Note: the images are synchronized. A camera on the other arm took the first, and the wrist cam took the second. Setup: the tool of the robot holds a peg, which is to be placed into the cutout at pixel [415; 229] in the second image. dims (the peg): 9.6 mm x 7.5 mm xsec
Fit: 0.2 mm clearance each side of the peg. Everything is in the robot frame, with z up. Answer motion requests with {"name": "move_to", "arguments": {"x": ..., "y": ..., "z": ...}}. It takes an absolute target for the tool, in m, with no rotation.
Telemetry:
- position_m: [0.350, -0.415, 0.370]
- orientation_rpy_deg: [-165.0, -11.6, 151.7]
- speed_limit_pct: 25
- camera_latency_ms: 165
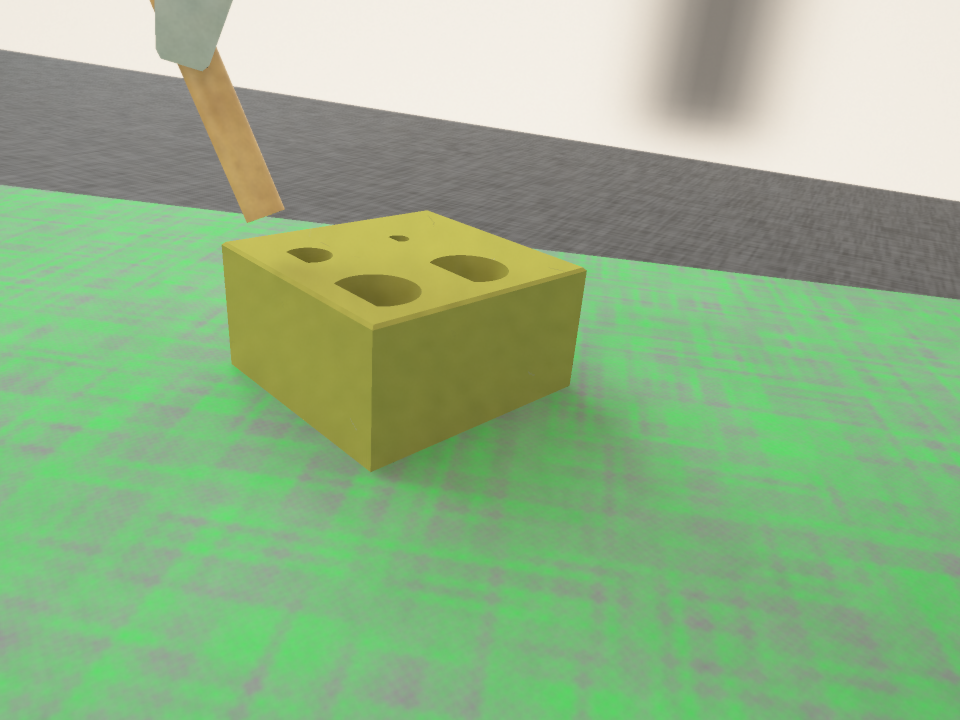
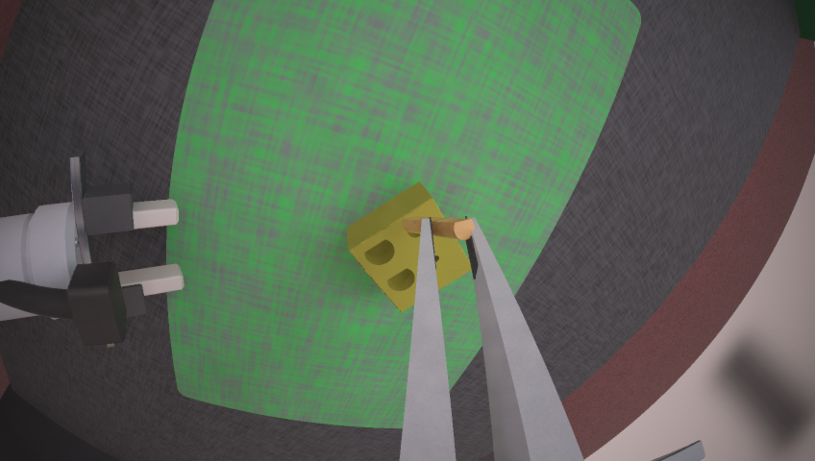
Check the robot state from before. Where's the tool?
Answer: [0.350, -0.415, 0.370]
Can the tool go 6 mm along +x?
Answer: {"name": "move_to", "arguments": {"x": 0.356, "y": -0.415, "z": 0.370}}
